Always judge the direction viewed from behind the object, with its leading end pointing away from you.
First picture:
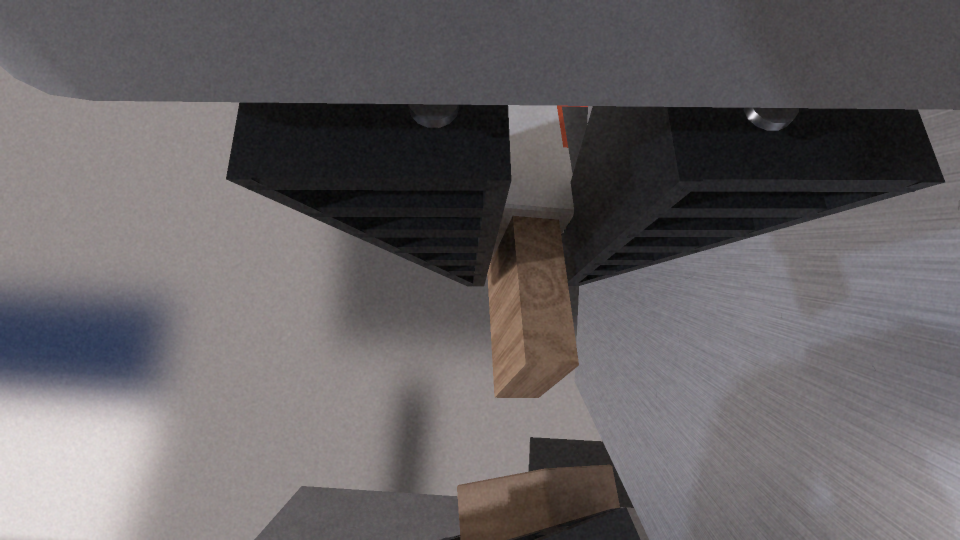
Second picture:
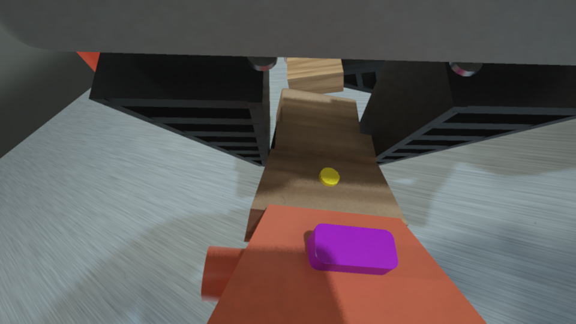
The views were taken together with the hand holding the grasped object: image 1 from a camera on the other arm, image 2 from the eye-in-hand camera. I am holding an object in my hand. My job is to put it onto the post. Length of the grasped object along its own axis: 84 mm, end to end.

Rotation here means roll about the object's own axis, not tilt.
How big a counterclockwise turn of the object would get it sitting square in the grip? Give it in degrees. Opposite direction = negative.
9

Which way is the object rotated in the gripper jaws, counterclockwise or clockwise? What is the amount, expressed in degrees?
clockwise, 9°
